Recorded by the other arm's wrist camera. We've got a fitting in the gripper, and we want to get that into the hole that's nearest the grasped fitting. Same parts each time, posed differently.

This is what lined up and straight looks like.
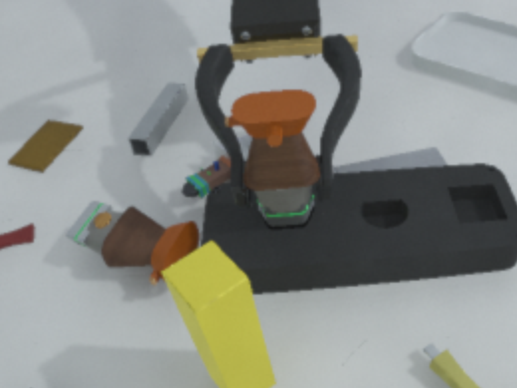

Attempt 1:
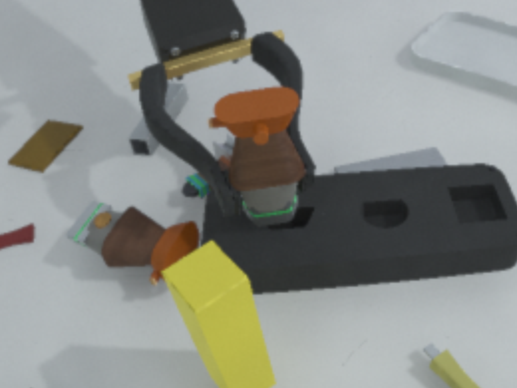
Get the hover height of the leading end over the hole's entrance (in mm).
3.6 mm

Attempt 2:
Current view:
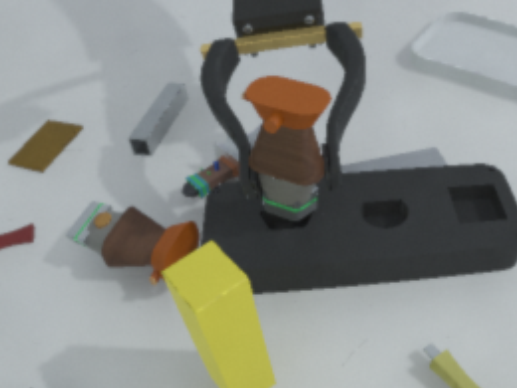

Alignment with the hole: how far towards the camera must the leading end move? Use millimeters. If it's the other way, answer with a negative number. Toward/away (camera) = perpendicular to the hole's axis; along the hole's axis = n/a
-0.1

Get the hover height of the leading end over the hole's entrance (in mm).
7.7 mm

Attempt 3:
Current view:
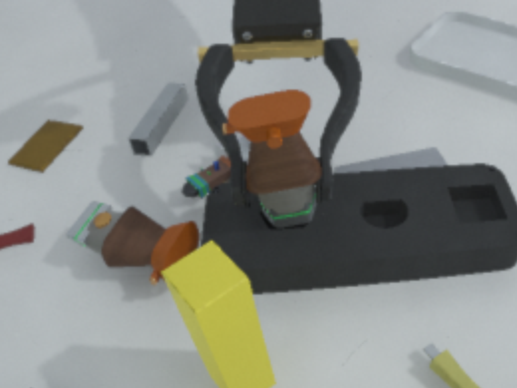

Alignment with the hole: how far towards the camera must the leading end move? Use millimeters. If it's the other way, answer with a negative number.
+0.2

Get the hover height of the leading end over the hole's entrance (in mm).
1.0 mm

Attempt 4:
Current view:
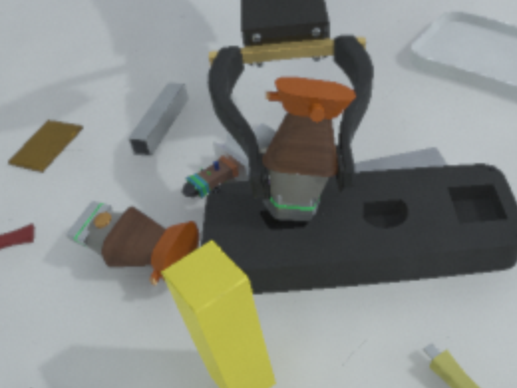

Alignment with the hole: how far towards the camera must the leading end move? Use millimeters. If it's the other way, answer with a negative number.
-0.6

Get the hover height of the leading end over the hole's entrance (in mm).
4.3 mm

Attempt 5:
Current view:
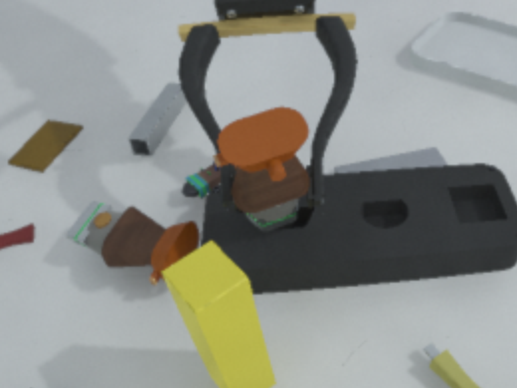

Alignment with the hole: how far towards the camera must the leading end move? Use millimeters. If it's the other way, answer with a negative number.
-1.3

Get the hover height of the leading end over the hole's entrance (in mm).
4.4 mm
